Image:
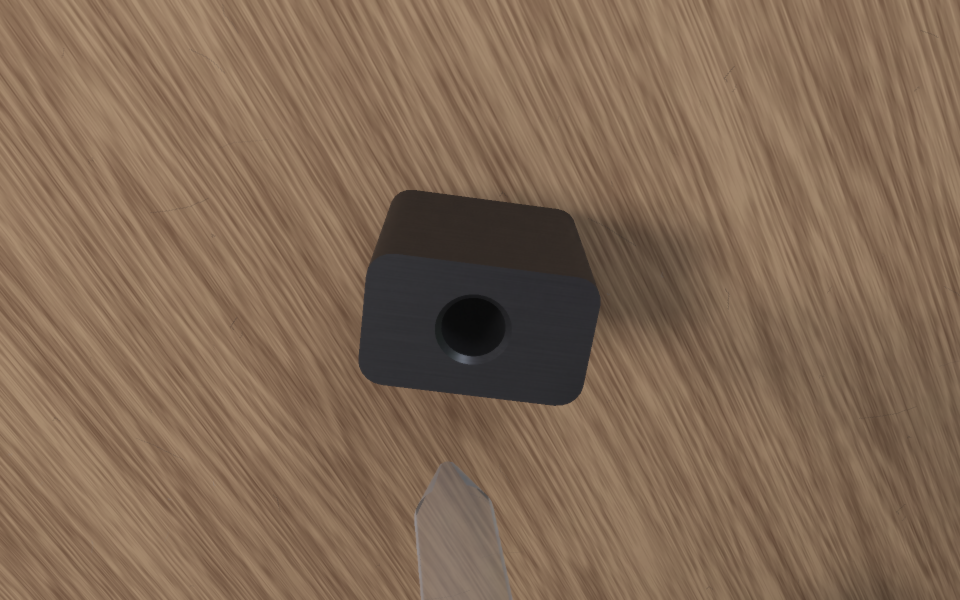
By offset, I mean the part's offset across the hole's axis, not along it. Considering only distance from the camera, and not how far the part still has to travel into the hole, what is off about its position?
It is too far from the camera

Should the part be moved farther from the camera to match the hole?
No

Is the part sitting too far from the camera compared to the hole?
Yes

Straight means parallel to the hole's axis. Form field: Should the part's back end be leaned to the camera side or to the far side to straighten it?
The back end should be leaned 5° to the camera side.

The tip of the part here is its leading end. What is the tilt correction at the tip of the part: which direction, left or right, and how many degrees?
Right, 8°

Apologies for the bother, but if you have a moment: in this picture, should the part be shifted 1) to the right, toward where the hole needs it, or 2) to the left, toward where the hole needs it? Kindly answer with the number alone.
1
